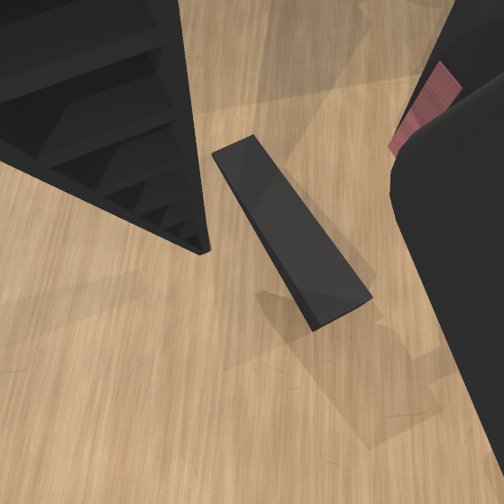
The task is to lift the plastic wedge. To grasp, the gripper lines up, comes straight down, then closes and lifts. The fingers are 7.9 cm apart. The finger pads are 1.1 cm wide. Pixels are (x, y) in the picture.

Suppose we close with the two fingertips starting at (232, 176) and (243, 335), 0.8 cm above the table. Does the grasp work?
No.
